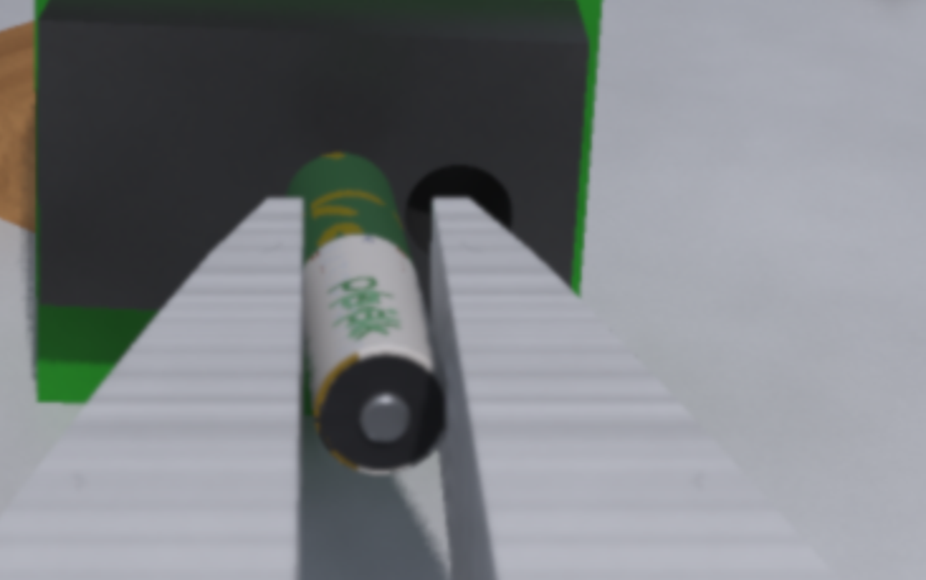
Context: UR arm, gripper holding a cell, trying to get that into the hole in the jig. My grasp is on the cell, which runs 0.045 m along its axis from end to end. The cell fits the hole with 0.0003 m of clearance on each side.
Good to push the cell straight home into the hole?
Not yet. Tilt the cell's tail end 6 degrees to the left and 4 degrees further from the camera, pivoting on its tip. Move the cell 11.9 mm to the right and 6.2 mm further from the camera. Then guide it straight in.

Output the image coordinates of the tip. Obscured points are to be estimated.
[338, 203]

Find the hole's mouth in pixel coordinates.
[458, 214]

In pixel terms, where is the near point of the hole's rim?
[458, 164]

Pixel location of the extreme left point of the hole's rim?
[405, 215]

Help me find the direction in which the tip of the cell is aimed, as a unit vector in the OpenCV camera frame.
[-0.07, -0.21, 0.98]

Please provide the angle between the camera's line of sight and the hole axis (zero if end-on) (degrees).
25 degrees

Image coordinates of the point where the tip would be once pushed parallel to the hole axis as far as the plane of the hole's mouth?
[341, 160]

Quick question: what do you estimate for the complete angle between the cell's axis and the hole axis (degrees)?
7 degrees
